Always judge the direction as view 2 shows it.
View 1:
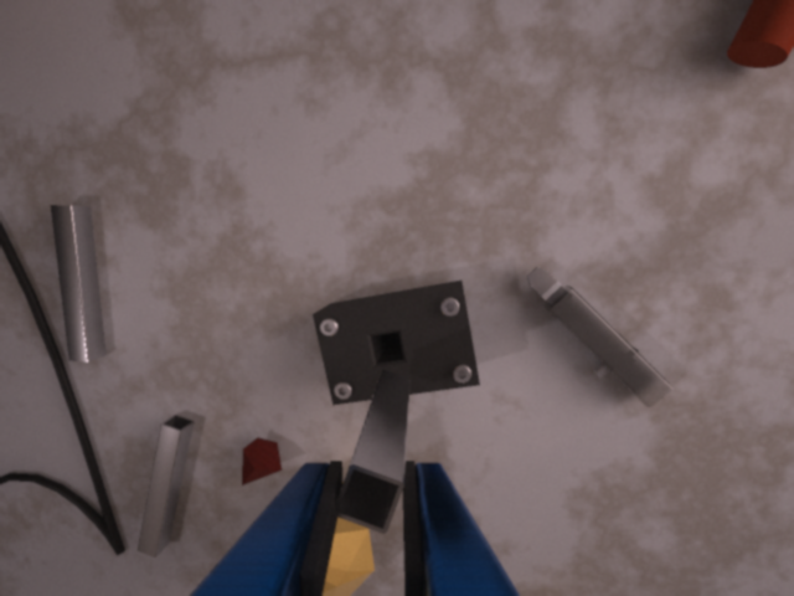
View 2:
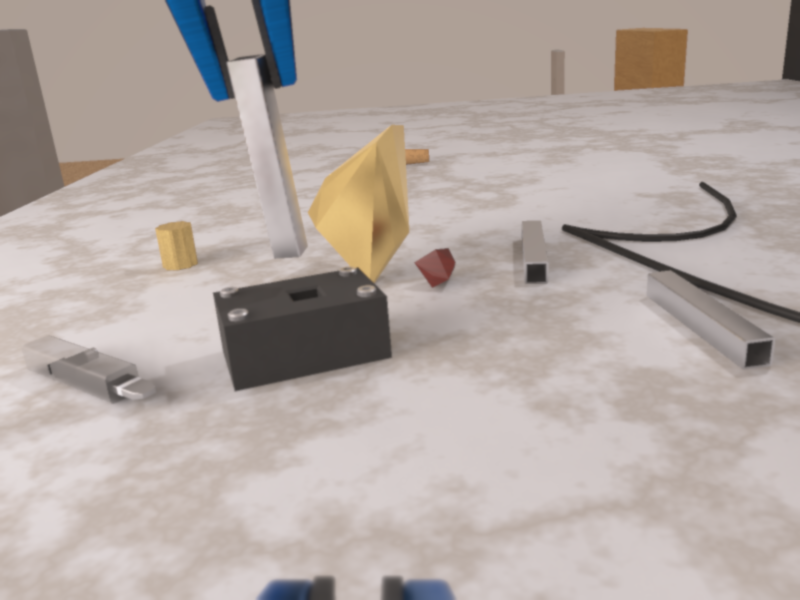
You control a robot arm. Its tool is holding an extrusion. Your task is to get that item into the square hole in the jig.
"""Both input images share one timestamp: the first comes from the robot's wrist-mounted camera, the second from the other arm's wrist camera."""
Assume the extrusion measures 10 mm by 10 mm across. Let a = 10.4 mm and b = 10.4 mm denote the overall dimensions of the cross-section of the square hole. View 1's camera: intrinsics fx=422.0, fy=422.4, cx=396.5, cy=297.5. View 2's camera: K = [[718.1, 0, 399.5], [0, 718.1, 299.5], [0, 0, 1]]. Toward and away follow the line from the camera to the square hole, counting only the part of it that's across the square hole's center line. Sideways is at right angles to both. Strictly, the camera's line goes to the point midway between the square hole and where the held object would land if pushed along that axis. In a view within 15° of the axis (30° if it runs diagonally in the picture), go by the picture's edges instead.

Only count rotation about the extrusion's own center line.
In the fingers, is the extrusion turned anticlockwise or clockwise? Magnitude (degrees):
Clockwise, 19°
